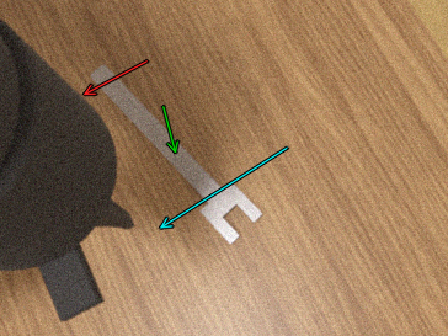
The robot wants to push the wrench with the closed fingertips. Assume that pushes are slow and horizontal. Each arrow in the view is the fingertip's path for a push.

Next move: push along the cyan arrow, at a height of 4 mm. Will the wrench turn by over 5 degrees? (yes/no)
yes
